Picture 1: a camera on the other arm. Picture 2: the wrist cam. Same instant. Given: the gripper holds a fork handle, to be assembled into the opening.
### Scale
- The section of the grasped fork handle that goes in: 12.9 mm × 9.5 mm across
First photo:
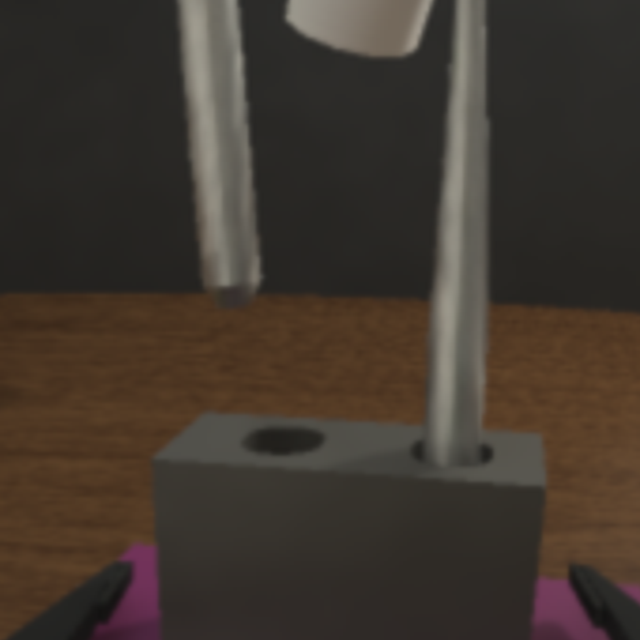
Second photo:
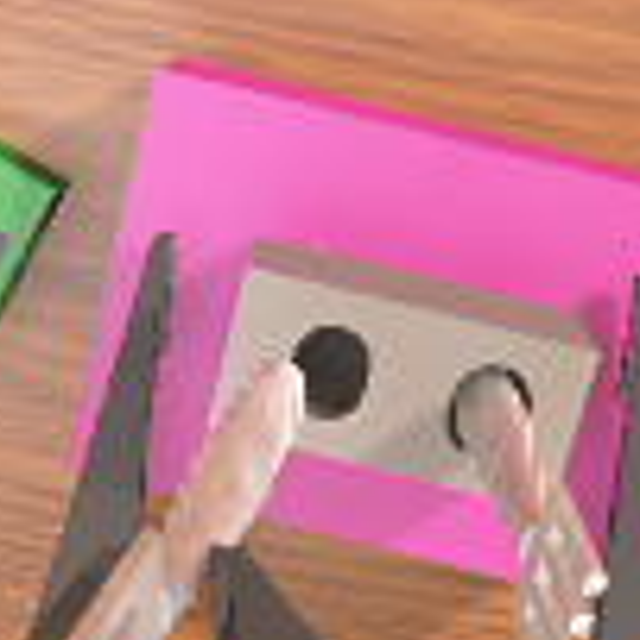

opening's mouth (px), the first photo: (283, 440)
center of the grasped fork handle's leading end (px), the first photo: (234, 304)
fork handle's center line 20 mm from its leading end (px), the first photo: (223, 186)
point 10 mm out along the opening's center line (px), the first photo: (283, 383)
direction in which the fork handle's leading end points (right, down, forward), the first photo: [0.07, 0.93, 0.35]
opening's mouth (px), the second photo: (328, 373)
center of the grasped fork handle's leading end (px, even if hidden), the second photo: (278, 392)
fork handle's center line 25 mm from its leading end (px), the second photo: (258, 427)
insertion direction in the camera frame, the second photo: [0.10, -0.28, 0.95]
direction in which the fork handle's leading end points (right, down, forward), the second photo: [0.19, -0.26, 0.95]
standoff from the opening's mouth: 23.2 mm
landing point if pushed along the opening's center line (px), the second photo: (281, 362)
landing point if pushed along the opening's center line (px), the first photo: (235, 437)
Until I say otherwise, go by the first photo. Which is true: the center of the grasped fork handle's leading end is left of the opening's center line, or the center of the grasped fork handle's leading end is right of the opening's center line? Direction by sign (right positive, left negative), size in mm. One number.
-8.3
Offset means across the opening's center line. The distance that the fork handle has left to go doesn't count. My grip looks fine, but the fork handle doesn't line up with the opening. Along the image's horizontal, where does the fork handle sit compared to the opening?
To the left of it.
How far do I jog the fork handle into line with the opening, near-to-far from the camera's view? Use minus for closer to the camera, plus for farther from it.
-1.9 mm
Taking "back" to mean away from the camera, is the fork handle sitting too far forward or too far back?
too far back
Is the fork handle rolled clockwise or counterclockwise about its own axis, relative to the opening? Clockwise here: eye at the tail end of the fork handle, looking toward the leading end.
counterclockwise
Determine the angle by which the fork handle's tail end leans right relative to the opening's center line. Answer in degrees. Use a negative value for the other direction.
-5
